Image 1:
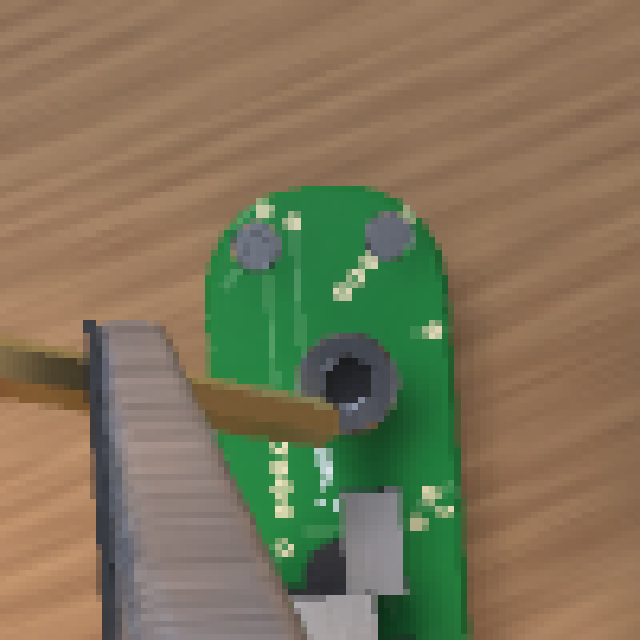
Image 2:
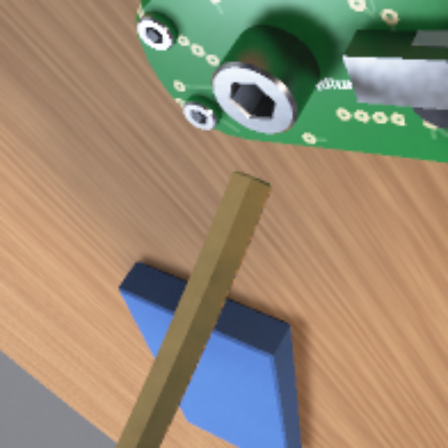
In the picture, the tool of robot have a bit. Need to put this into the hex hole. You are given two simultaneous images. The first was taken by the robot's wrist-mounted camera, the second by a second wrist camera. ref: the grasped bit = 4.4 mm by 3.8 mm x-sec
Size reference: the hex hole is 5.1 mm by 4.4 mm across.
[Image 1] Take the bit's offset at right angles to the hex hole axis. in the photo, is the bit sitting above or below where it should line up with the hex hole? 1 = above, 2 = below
2
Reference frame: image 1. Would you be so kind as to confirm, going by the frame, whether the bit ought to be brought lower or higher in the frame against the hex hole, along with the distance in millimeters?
Higher, 3.3 mm
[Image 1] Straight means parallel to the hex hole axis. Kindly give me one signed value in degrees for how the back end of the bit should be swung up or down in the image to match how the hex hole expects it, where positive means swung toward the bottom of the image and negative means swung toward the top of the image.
+7°
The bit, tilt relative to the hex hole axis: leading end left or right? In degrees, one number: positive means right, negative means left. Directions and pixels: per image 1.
28
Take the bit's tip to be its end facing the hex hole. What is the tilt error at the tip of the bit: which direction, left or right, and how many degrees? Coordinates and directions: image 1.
Right, 28°
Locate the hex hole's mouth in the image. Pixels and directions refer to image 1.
[347, 383]
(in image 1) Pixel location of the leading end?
[321, 423]
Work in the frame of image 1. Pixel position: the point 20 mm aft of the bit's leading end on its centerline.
[202, 402]
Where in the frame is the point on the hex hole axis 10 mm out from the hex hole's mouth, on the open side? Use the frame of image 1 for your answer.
[347, 387]
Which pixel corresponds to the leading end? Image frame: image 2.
[253, 177]
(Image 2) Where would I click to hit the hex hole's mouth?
[252, 101]
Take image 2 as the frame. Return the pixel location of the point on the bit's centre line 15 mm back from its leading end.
[192, 325]
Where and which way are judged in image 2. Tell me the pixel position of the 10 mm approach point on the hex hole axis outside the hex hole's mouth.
[205, 174]
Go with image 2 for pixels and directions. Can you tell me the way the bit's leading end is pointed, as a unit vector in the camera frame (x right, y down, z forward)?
[0.37, -0.93, -0.06]
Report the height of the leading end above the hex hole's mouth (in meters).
0.0076
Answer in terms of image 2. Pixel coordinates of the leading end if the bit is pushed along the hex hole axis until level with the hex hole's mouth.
[286, 122]
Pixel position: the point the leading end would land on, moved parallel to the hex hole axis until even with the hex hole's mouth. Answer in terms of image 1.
[323, 418]
